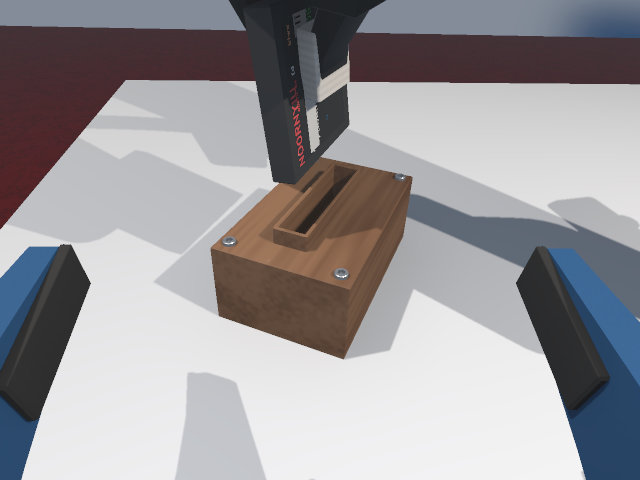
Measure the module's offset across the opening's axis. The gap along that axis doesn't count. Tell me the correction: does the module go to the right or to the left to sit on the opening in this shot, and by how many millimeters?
To the right, 3.2 millimeters

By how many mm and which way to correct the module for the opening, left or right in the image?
3.2 mm right

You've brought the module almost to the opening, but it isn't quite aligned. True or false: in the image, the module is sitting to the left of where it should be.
True

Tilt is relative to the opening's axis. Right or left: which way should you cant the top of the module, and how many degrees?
Right, 8 degrees

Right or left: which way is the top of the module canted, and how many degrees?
Left, 8 degrees

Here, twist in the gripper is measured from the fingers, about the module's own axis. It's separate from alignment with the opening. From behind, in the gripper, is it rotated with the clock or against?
against

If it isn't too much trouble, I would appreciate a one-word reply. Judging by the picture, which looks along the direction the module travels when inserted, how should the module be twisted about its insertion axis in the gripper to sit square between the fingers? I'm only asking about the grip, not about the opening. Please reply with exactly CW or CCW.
CW

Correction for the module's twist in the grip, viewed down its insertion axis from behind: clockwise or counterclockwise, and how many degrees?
Clockwise 17°
